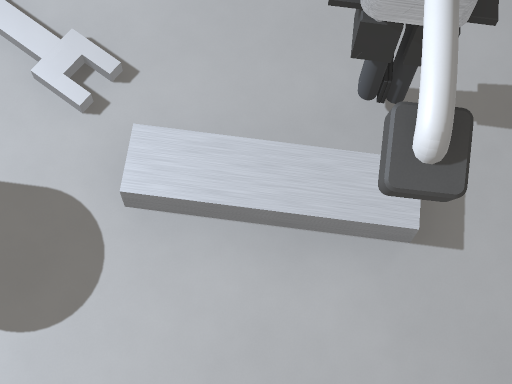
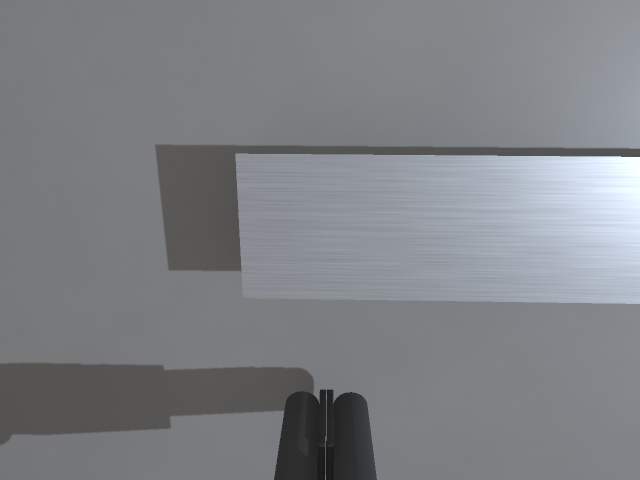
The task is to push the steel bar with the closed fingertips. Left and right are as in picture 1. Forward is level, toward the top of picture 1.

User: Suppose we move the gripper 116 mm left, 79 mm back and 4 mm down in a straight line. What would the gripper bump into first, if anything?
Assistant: The steel bar
